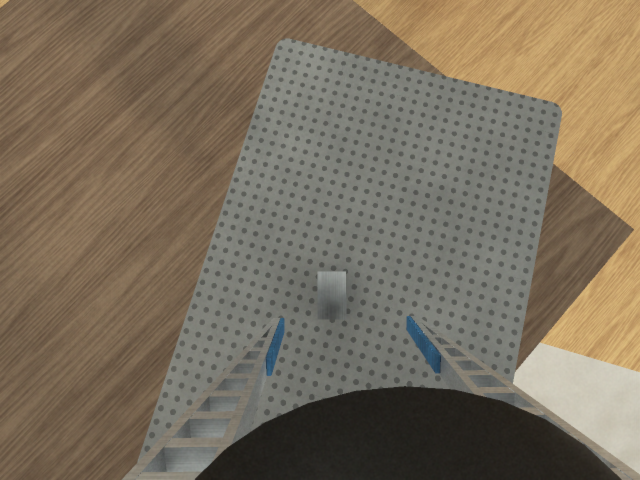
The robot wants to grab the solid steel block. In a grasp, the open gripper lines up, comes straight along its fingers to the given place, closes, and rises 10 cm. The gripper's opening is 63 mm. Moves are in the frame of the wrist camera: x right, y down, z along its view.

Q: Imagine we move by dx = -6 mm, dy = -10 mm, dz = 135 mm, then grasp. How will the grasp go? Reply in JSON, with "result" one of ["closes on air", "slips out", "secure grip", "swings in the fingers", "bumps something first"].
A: {"result": "secure grip"}

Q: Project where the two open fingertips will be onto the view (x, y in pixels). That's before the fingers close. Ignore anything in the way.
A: (295, 274) and (359, 273)

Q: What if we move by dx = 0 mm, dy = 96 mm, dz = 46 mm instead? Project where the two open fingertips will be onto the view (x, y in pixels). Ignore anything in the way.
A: (293, 445) and (385, 444)

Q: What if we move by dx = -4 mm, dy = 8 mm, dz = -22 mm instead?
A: (268, 357) and (411, 354)
